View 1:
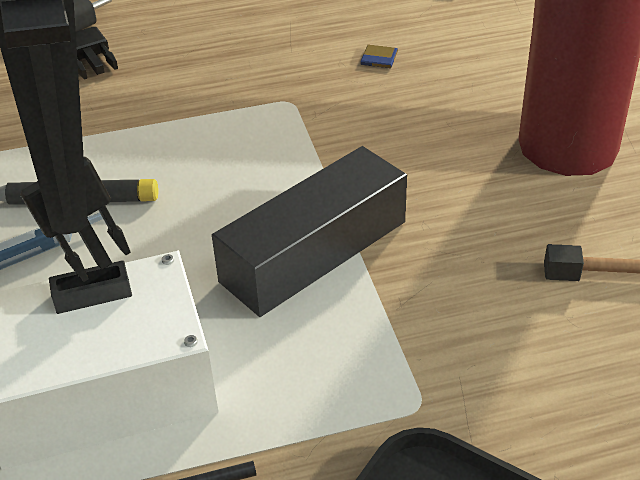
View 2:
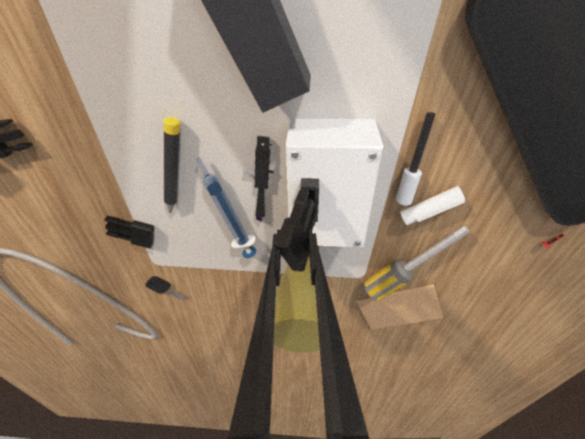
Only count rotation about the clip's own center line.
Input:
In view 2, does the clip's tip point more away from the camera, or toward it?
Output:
Away
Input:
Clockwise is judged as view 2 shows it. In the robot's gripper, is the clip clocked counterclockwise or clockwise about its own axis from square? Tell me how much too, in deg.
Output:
Counterclockwise, 21 degrees
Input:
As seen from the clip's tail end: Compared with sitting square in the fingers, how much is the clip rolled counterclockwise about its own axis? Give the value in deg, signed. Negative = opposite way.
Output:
+21
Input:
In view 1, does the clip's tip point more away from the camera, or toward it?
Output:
Away
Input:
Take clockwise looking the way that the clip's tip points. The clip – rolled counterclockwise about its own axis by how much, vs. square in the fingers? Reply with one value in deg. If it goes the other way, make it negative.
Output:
+21
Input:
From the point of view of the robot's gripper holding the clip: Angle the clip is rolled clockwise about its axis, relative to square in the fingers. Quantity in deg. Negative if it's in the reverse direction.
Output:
-21
